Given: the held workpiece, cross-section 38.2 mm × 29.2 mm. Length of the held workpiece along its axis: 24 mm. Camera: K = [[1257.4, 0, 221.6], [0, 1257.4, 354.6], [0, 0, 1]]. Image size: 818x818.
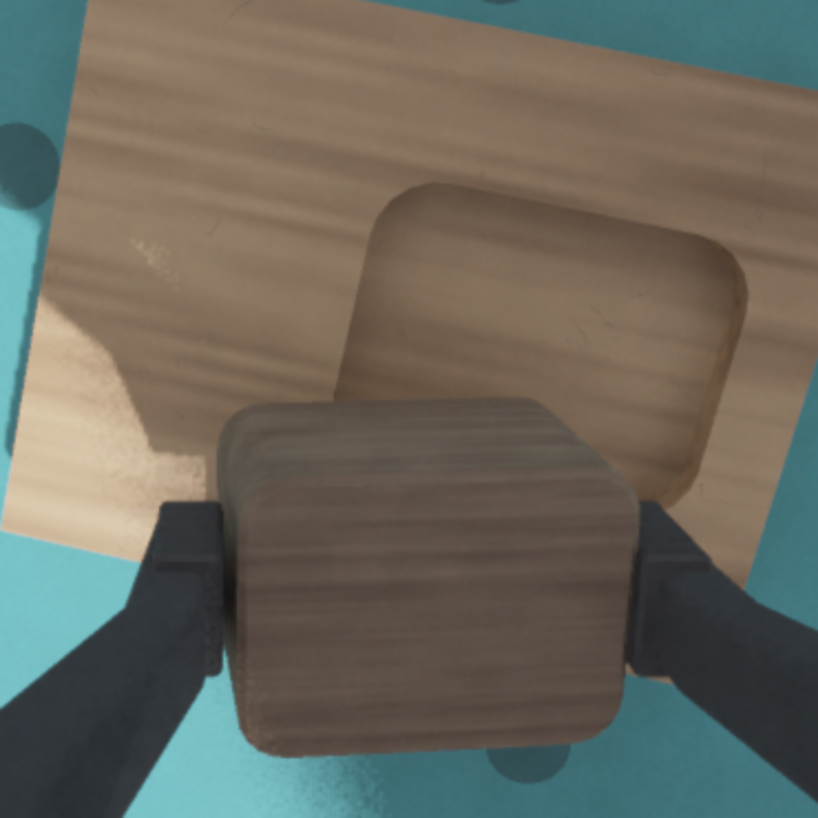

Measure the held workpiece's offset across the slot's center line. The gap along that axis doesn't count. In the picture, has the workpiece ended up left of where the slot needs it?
Yes
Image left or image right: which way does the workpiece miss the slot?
Image left
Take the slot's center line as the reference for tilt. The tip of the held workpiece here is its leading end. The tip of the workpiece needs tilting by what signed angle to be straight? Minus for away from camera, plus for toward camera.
-6°
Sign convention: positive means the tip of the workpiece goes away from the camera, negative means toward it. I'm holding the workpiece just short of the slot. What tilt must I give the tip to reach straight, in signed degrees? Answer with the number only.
6
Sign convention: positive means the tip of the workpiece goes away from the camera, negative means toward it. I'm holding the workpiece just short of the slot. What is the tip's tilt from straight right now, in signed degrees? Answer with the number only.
-6
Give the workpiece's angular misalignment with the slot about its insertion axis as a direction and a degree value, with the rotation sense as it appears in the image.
anticlockwise 11 deg
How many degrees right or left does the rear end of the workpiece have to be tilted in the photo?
10° left.
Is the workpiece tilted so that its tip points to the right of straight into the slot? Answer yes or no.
no
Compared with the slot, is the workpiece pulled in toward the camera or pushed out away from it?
Pushed out
